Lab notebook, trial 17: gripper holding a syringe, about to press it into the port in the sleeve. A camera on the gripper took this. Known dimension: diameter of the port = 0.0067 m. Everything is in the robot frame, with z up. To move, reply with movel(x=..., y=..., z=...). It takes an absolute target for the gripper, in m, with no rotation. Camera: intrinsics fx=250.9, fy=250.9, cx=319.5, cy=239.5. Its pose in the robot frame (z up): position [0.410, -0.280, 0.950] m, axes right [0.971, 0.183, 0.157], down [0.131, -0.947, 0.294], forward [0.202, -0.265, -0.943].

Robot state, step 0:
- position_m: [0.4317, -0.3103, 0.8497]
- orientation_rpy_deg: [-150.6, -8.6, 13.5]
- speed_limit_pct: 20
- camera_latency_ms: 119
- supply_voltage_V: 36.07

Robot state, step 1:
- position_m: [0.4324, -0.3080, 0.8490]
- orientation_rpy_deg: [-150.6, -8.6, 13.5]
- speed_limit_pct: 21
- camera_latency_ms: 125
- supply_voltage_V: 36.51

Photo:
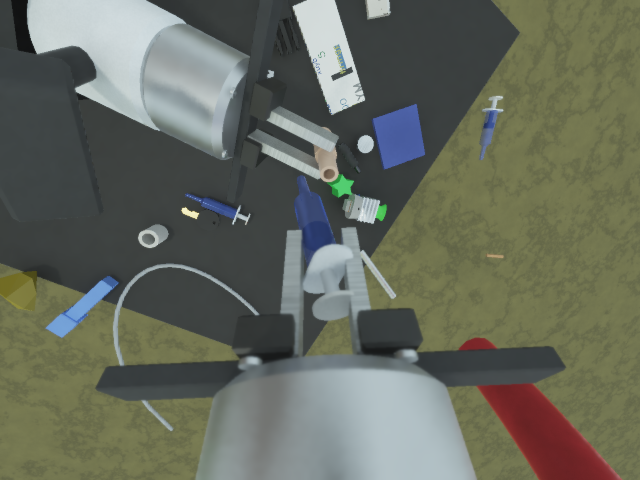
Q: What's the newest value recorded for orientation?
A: [-150.6, -8.6, 13.5]
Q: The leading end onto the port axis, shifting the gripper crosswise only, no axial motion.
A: movel(x=0.4477, y=-0.3040, z=0.8508)
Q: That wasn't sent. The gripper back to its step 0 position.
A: movel(x=0.4317, y=-0.3103, z=0.8497)
